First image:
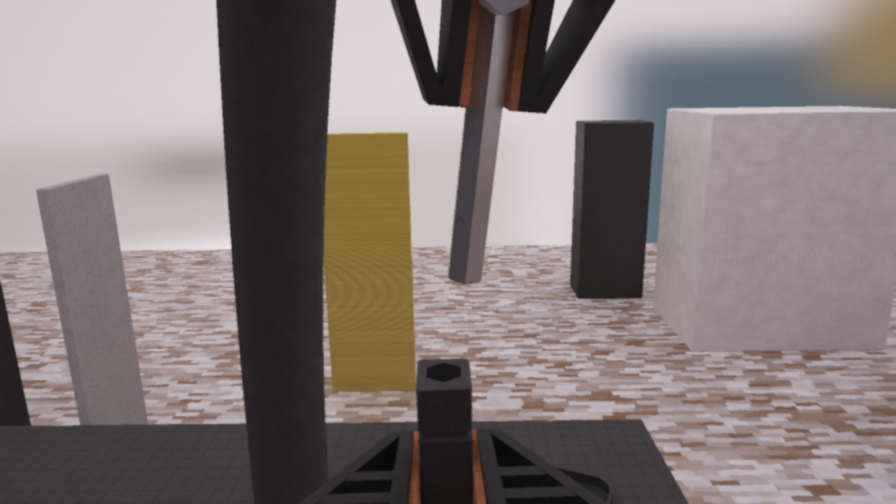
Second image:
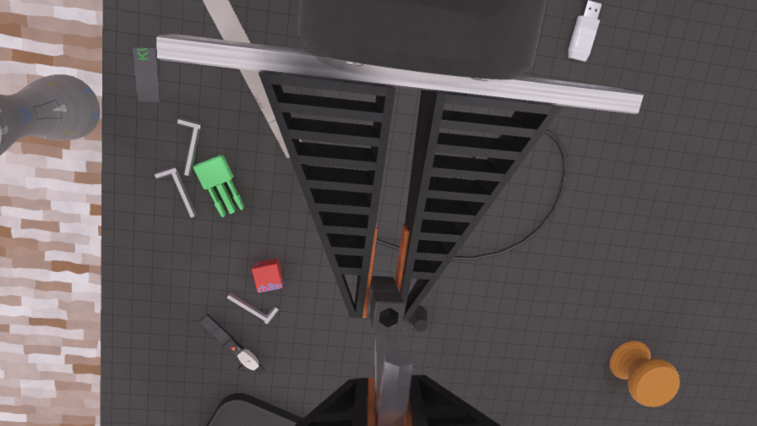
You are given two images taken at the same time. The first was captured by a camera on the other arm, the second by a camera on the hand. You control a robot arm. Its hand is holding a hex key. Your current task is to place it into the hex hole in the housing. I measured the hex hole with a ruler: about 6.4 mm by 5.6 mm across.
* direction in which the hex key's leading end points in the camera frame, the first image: [-0.10, 0.93, 0.35]
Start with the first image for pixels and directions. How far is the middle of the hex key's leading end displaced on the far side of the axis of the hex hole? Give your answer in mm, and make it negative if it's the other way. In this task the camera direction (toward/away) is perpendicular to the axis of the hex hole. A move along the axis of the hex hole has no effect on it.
-0.5
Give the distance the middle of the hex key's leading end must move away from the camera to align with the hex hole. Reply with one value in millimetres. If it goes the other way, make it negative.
0.5
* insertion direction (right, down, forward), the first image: [0.02, 0.95, 0.31]
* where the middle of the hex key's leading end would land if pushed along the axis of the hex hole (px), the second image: (377, 315)
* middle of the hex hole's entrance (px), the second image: (388, 317)
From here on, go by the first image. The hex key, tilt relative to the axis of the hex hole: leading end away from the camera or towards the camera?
away
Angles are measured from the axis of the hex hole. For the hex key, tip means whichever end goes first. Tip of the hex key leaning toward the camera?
No
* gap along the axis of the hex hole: 16.3 mm
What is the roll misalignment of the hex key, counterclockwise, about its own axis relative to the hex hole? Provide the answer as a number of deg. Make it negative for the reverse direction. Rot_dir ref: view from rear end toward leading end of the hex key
-0.5
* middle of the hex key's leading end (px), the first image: (464, 277)
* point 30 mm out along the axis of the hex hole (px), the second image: (406, 371)
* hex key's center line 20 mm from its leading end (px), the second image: (386, 378)
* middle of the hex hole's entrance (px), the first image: (443, 372)
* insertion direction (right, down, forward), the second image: [-0.13, -0.22, 0.97]
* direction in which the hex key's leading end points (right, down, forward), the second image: [-0.02, -0.16, 0.99]
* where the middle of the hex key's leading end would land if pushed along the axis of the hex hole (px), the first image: (465, 373)
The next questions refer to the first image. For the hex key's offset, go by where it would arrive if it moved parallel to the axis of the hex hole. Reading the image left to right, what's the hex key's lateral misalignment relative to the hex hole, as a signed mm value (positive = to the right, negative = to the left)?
+3.5 mm
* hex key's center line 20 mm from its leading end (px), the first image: (479, 146)
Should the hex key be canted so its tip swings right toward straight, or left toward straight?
Right
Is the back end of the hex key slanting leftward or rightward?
It slants rightward.
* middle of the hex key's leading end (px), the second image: (384, 341)
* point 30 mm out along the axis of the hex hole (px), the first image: (438, 187)
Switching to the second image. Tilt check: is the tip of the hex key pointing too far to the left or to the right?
right
